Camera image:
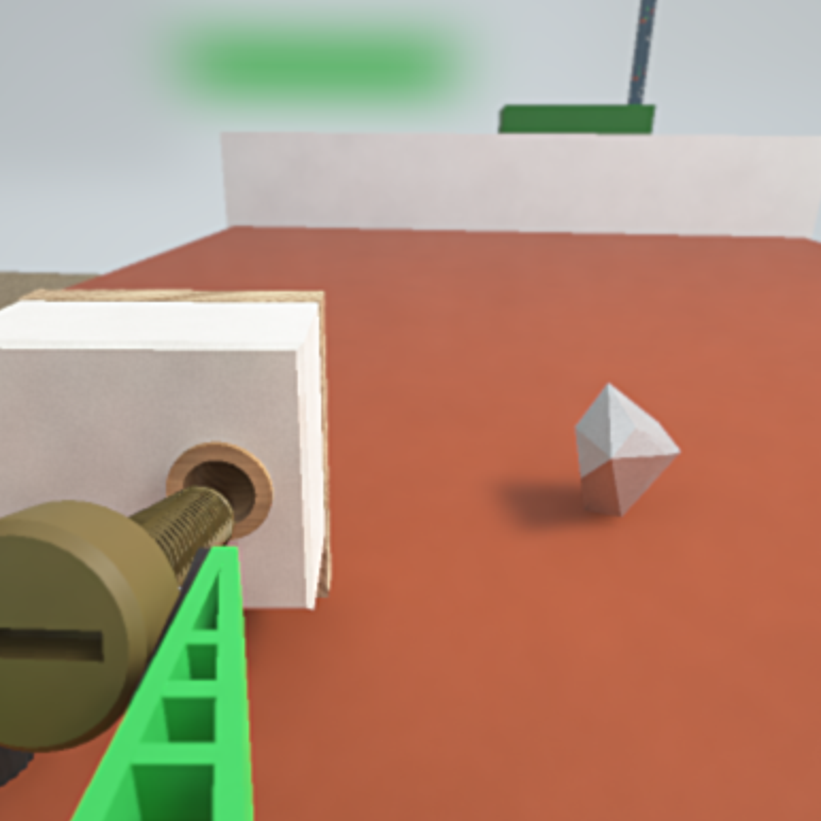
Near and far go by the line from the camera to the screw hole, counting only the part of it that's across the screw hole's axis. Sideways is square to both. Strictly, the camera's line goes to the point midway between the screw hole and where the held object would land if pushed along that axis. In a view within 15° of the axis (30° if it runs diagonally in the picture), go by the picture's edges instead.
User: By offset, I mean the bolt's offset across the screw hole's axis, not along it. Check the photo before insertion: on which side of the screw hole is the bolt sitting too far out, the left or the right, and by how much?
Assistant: The left, 1.3 mm

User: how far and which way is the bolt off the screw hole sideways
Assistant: 1.3 mm left

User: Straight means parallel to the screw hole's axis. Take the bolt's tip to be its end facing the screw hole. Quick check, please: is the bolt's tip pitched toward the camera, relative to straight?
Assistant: No

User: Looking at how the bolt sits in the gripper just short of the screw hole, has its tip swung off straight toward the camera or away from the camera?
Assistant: Its tip has swung 13° away from the camera.

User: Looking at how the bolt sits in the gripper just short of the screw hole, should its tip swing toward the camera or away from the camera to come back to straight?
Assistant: Its tip should swing 13° toward the camera.

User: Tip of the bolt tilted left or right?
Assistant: Right

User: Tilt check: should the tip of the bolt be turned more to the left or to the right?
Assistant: left

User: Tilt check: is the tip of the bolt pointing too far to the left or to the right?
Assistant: right
